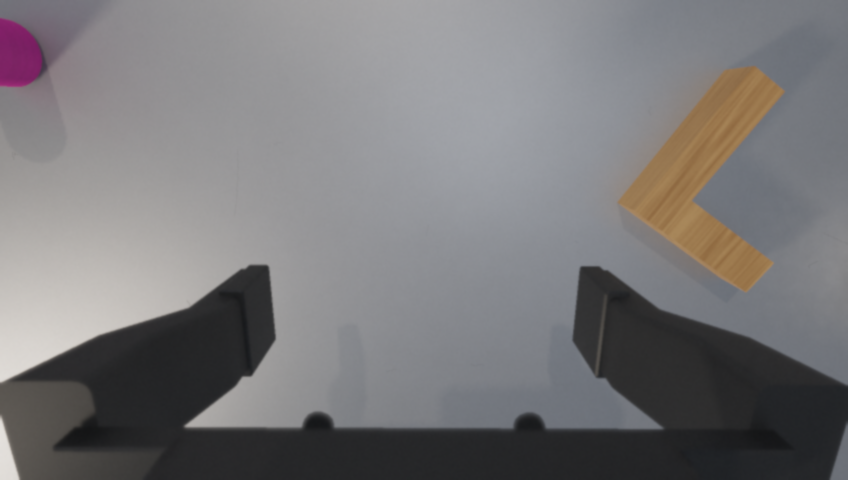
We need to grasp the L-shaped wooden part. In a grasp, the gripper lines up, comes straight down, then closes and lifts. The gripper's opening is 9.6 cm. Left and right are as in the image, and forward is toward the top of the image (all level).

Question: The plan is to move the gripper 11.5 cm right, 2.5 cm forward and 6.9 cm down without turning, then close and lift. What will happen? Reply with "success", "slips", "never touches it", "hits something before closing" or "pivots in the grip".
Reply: success

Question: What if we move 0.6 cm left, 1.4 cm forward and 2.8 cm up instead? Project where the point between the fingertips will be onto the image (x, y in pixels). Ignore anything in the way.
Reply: (400, 297)

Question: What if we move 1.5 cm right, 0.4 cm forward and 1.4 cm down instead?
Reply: (466, 277)

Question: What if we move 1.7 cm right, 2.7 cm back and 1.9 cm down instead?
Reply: (470, 349)

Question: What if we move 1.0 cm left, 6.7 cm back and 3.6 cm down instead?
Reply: (400, 413)
